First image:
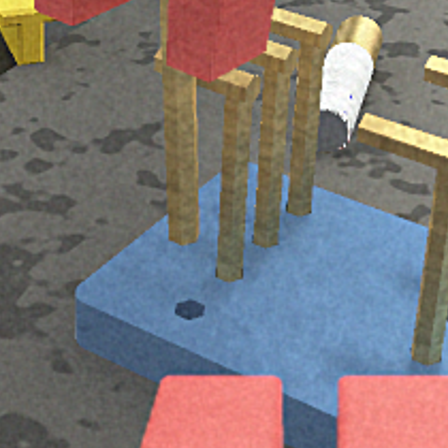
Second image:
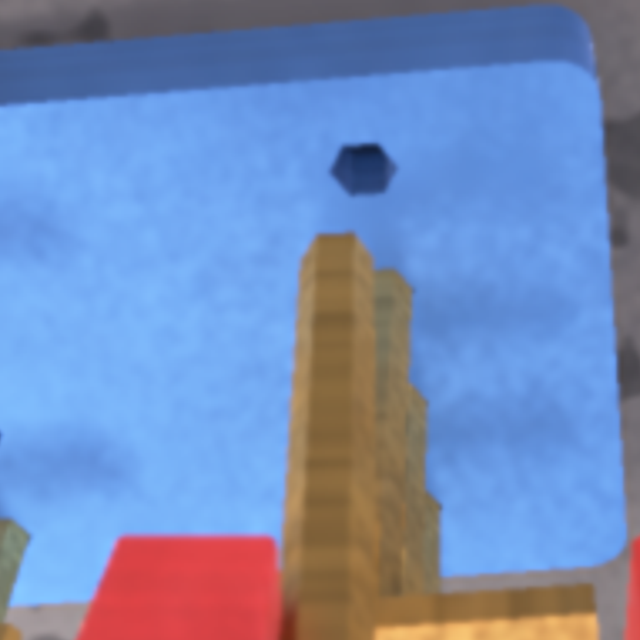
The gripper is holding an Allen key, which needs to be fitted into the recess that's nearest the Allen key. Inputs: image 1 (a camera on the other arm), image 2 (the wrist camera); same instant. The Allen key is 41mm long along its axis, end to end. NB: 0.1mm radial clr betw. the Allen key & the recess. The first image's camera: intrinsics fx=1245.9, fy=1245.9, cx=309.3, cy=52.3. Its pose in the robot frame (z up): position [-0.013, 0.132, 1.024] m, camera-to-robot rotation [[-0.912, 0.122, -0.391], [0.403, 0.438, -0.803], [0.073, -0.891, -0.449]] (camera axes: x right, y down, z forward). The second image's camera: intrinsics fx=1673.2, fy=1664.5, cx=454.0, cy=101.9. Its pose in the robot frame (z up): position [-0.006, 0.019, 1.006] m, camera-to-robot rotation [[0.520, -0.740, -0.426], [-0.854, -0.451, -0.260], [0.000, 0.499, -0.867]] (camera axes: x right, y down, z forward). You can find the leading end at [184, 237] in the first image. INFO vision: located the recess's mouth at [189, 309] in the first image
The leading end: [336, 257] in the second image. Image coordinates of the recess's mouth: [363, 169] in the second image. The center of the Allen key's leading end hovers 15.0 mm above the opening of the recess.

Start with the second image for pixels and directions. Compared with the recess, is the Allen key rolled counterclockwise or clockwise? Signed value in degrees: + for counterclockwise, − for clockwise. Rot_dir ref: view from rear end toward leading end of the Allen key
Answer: -5
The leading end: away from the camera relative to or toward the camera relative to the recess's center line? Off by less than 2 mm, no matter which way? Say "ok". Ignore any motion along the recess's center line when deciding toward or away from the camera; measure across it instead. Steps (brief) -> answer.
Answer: The second image: leading end at [336, 257], recess at [363, 169]
The first image: leading end at [184, 237], recess at [189, 309]
Let g be the gap along the axis, d the offset away from the second image's camera, and s the offset to the right in the second image
s ≈ -1.2 mm
In the second image it looks 5.6 mm out along the axis: 0.54 g + 0.84 d + 0.01 s = 5.6
In the first image it looks 10.0 mm out along the axis: 0.78 g + 0.44 d + 0.44 s = 10.0
Solving: g = 15.3 mm, d = -3.1 mm
=> Toward
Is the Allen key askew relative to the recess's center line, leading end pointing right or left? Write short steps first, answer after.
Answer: Leading end at [336, 257]
30 mm back along its center line: [326, 611]
If it were straight, that would be at [298, 625]
The difference has a component of 26.5 px right
At about 21.36 px/mm, that's 26.5 / 21.36 = 1.2 mm
Its rear end leans asin(1.2 / 30) = 2° that way, so its leading end points left
=> Left
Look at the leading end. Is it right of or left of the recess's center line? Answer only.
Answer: Left
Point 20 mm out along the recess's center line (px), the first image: [194, 197]
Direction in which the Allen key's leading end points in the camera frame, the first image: [-0.02, 0.89, 0.45]
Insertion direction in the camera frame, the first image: [-0.07, 0.89, 0.45]
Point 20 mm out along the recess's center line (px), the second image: [348, 344]
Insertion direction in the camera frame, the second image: [0.00, -0.50, 0.87]
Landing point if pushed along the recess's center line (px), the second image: [350, 133]
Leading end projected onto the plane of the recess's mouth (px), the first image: [181, 322]
